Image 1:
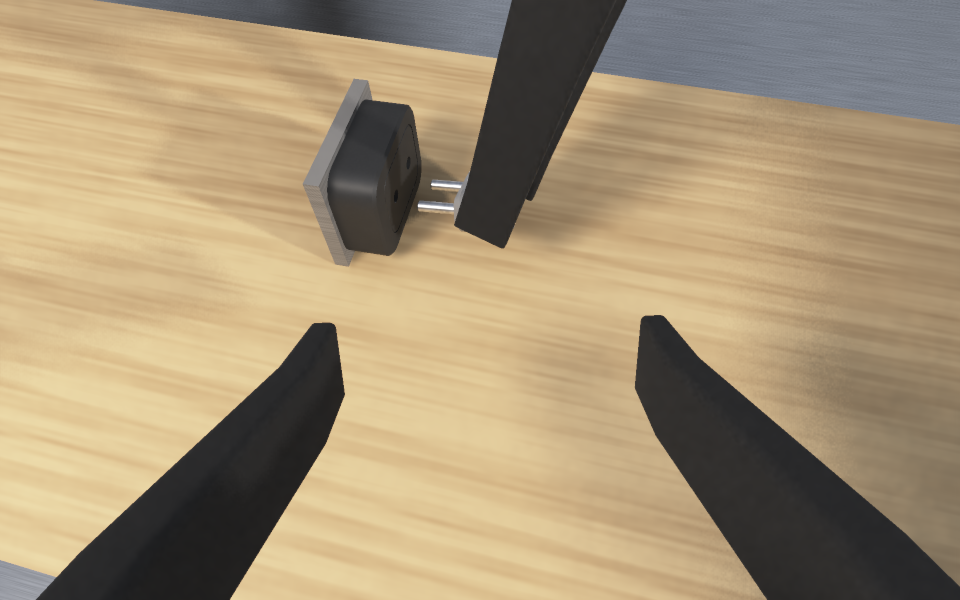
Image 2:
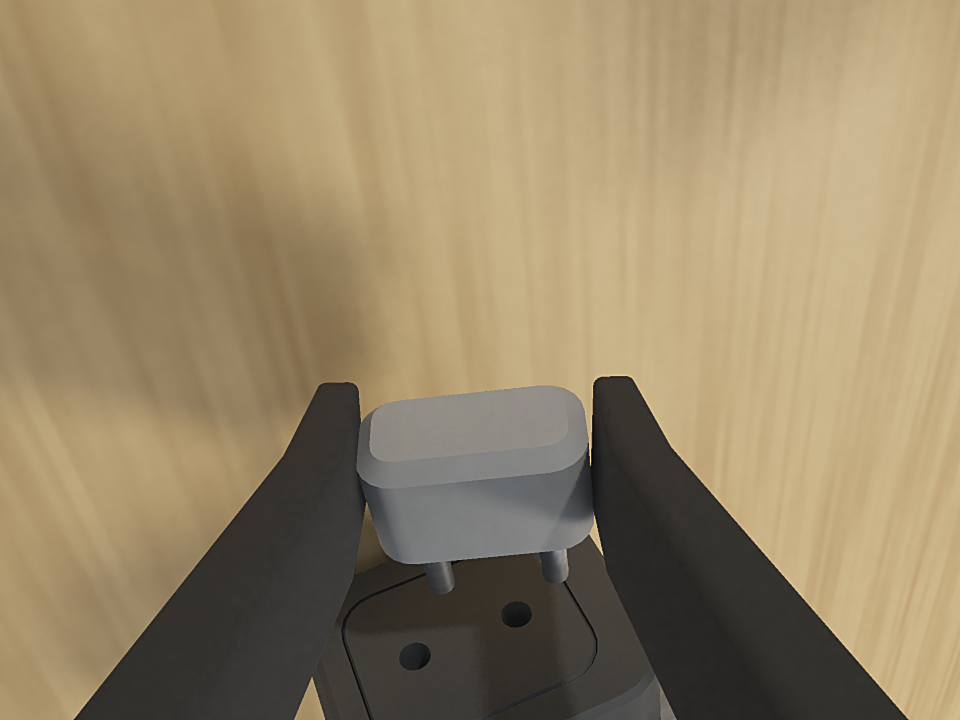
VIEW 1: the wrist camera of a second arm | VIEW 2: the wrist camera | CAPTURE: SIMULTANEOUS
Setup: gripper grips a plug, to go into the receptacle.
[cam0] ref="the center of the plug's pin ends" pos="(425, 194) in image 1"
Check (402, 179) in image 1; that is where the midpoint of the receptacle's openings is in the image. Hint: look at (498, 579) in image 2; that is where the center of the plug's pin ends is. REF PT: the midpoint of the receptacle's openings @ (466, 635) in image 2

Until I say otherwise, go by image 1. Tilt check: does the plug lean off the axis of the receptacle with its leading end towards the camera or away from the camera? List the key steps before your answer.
If it were straight, the plug would be seen about 75° from end-on
It's seen about 73° from end-on
Its back end leans 75 - 73 = 2° towards the camera, so its leading end points away from the camera
Final answer: Away

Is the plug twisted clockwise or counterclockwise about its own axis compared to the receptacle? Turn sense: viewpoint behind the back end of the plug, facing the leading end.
Clockwise

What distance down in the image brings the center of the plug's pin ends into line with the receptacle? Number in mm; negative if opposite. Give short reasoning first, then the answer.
Leading end at (425, 194), receptacle at (402, 179)
Gap along the axis ≈ 12.0 mm
Pushed straight in, it lands at (397, 190)
Its miss has a component of 12.2 px down in the image
Scale that way ≈ 2.43 px/mm
Offset = 12.2 / 2.43 = 5.0 mm
Final answer: -5.0

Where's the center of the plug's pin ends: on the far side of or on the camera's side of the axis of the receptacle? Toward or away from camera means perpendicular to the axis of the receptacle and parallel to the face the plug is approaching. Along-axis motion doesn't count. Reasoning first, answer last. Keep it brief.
Image 1: leading end at (425, 194), receptacle at (402, 179)
Image 2: leading end at (498, 579), receptacle at (466, 635)
Let g be the gap along the axis, d the offset away from image 1's camera, and s the offset downward in image 1
s ≈ 5.0 mm
In image 1 it looks 9.9 mm out along the axis: 0.96 g + 0.29 d = 9.9
In image 2 it looks 7.4 mm across the axis (right is positive): -0.77 d + 0.64 s = 7.4
Solving: g = 12.0 mm, d = -5.5 mm
Final answer: Camera's side

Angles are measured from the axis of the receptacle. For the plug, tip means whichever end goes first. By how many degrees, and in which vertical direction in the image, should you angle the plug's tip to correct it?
3° up
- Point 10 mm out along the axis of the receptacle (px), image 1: (425, 182)
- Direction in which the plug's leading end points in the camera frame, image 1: [-0.98, -0.11, 0.17]
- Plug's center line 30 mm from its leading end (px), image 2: (475, 463)
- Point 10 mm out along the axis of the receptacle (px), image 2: (457, 599)
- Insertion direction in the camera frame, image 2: [0.13, 0.76, 0.64]
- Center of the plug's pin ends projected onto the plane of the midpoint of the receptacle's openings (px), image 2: (507, 622)

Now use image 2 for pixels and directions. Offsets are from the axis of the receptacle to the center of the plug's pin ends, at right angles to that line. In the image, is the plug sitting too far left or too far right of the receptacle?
Right

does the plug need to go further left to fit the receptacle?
yes
